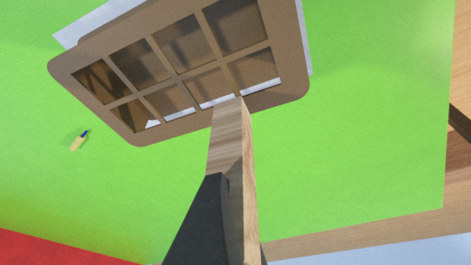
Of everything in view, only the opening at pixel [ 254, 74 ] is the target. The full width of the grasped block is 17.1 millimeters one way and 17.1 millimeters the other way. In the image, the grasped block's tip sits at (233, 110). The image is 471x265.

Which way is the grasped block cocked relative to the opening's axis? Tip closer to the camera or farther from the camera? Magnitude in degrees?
0 deg

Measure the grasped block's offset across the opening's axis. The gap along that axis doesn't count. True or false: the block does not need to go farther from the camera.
True

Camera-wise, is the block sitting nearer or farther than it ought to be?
farther

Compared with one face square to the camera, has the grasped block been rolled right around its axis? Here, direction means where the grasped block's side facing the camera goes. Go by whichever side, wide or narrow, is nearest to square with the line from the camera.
No

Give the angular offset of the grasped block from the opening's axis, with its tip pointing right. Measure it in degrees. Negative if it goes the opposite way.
1
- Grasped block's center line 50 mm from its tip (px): (231, 185)
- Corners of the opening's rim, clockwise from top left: (226, 63), (270, 45), (281, 84), (242, 97)
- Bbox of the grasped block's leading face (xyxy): [214, 95, 251, 124]
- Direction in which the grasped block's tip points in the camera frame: [0.03, -0.71, 0.71]
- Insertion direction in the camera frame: [0.01, -0.71, 0.71]
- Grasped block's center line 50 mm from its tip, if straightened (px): (232, 184)
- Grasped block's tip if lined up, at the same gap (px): (256, 82)
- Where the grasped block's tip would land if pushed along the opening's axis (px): (233, 101)
